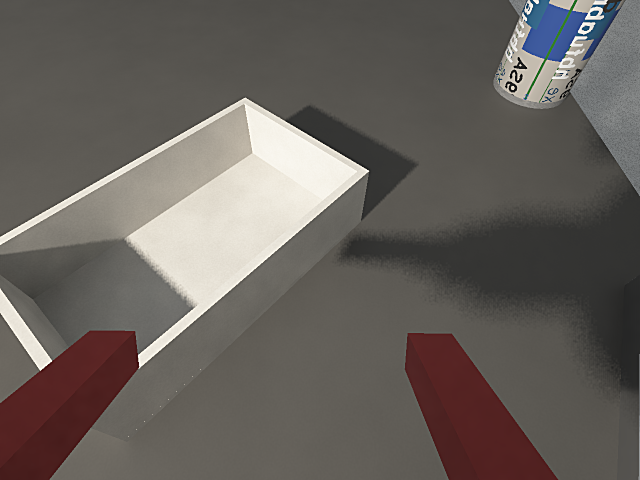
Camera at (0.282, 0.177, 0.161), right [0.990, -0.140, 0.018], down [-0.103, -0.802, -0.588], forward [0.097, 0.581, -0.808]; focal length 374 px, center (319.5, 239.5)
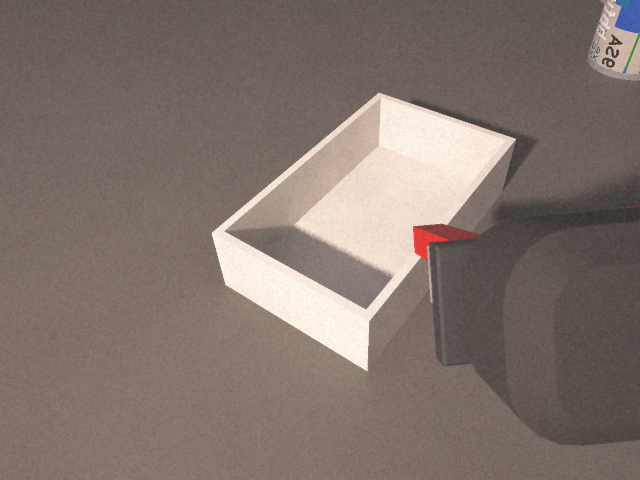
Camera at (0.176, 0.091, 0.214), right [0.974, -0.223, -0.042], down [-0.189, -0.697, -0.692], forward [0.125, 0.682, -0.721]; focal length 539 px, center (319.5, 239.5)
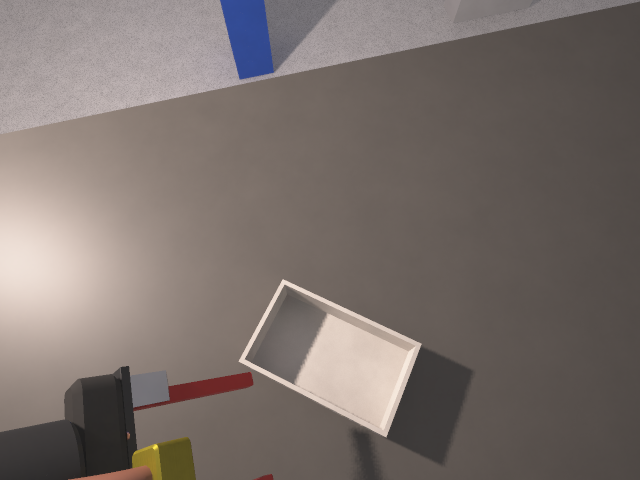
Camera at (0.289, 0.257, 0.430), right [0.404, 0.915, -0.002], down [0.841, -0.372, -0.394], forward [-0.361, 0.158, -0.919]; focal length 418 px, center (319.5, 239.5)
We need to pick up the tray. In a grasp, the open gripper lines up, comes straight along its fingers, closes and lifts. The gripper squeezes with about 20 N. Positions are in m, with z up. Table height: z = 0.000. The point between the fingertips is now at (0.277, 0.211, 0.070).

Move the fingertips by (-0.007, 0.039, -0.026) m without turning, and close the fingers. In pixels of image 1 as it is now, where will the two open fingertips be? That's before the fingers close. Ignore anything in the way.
(161, 268) and (341, 270)

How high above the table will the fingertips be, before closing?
0.045 m

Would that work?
No

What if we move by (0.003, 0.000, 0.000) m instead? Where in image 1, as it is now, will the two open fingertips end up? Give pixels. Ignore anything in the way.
(153, 344) and (416, 346)

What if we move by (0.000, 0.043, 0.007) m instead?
(151, 197) and (370, 200)
